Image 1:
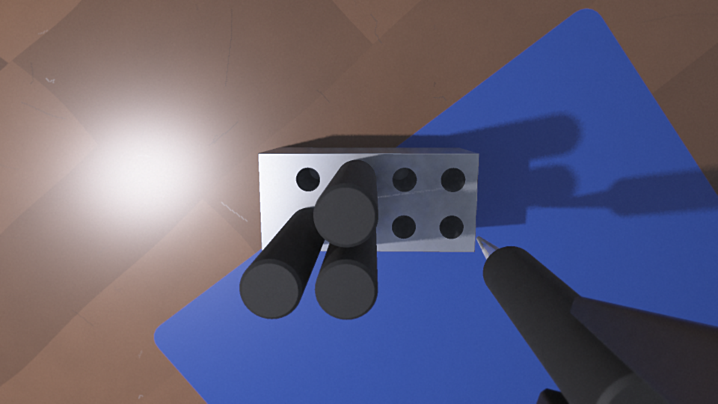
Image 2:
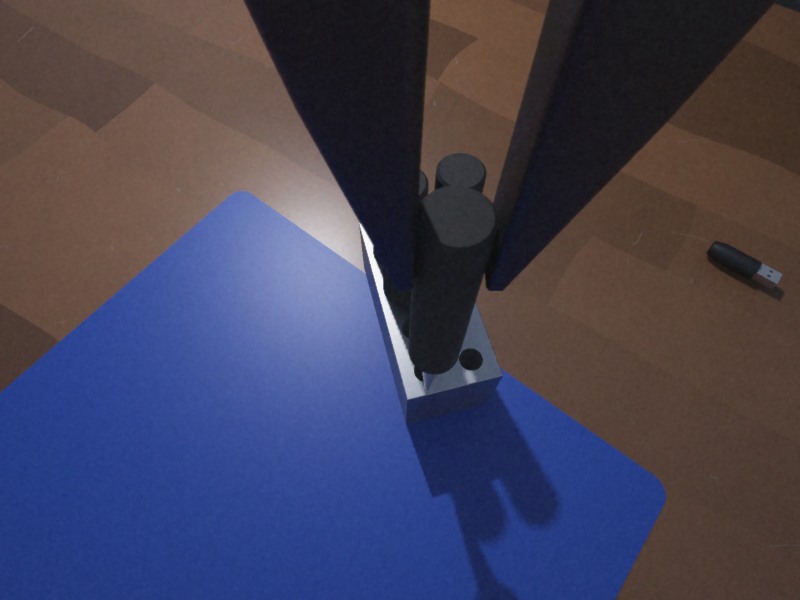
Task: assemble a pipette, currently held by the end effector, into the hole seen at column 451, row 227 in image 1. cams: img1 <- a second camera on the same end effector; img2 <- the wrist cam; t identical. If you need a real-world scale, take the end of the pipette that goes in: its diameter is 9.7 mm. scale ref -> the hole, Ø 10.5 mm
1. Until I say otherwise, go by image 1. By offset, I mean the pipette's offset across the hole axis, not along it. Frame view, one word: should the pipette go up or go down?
up

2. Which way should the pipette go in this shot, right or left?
It should go left.

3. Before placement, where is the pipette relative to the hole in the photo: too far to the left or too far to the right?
It's too far to the right.

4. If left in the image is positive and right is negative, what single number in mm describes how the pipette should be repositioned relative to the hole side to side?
+10.1 mm
